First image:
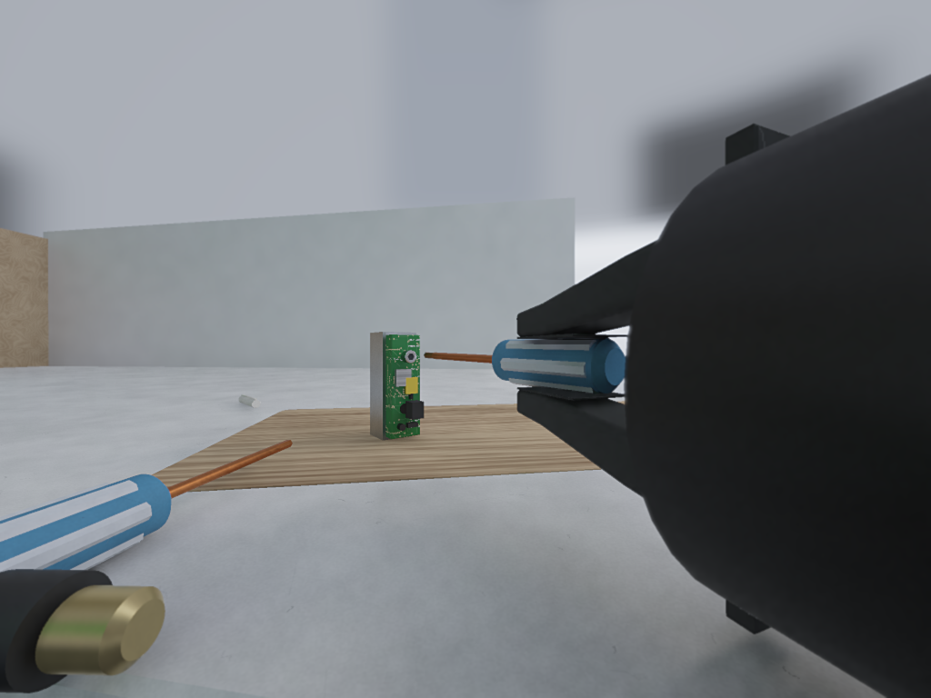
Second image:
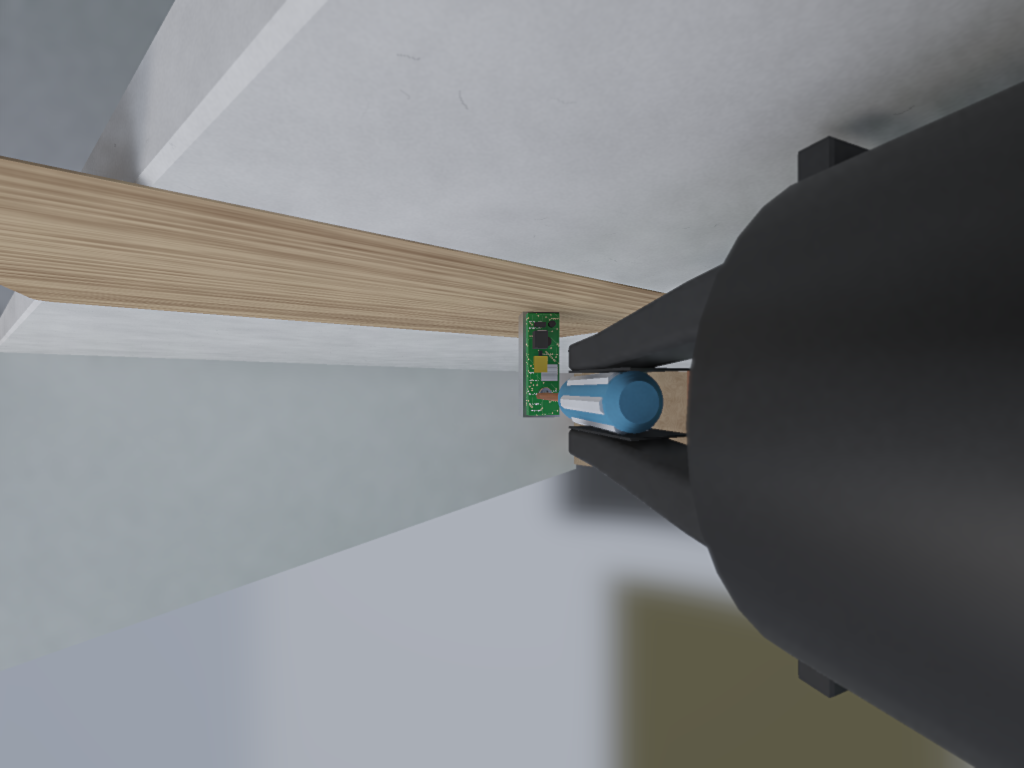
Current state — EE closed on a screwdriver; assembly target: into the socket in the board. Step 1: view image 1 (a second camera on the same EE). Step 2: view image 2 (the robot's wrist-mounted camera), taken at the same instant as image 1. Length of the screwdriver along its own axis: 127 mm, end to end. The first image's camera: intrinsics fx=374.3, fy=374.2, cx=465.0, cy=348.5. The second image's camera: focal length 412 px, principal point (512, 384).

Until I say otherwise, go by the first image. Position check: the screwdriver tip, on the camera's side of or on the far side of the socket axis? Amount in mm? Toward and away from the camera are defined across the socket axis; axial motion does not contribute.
5.7 mm to the far side
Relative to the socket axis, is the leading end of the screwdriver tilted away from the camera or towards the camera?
away
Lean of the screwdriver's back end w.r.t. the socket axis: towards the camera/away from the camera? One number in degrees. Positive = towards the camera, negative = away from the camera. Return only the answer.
2
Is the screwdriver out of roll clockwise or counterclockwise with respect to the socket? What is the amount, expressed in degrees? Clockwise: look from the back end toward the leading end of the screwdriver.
Unclear from this view: probably between 30° clockwise and 7° counterclockwise. A closer look or another angle would help.
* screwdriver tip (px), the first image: (426, 355)
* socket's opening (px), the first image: (411, 356)
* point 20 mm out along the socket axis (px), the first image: (428, 357)
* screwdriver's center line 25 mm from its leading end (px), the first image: (448, 356)
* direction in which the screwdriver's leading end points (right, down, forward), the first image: [-0.57, -0.02, 0.82]
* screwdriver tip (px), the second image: (539, 395)
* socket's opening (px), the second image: (545, 393)
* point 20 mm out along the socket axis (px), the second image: (553, 394)
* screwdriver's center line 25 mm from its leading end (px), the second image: (549, 396)
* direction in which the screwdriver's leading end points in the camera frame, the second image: [-0.16, 0.01, 0.99]
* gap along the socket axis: 8.5 mm
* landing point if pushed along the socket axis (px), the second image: (536, 395)
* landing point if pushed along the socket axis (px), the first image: (419, 355)
